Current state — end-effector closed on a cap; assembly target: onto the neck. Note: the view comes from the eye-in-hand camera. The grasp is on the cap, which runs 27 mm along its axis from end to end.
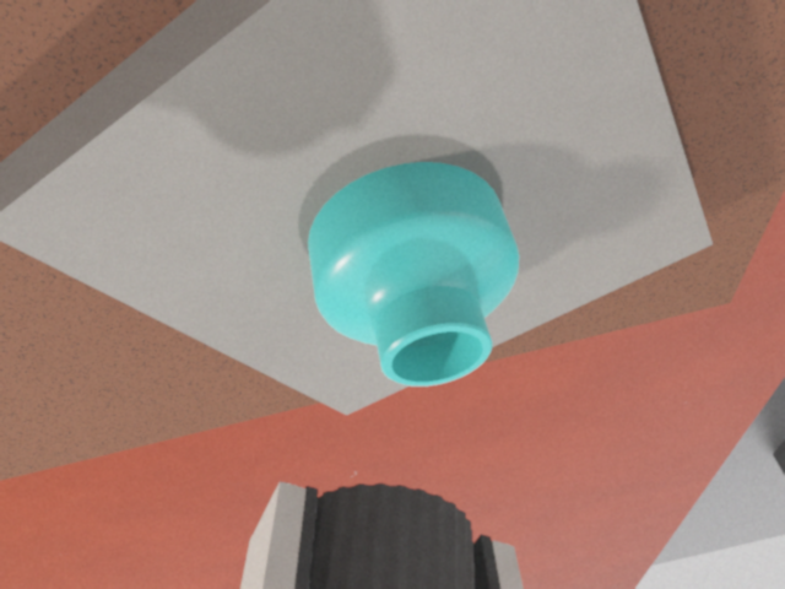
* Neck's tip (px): (437, 358)
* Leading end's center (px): (386, 527)
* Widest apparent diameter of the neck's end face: 109 px
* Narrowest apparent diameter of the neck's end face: 55 px
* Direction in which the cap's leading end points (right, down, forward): [0.07, -0.69, 0.72]
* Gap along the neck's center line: 41.0 mm
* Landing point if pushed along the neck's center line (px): (356, 352)
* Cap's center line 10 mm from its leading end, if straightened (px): (395, 581)
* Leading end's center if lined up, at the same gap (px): (480, 523)
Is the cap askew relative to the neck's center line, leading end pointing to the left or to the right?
Right
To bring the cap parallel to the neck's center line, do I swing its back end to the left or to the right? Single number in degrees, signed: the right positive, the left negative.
+13
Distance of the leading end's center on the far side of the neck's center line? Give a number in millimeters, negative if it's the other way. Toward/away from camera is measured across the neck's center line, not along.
-10.8
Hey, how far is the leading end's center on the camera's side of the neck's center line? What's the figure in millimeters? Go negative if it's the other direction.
+10.8
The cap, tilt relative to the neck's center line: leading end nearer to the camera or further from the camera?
Further
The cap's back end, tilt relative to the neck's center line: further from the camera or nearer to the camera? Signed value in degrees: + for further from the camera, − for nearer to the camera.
-11
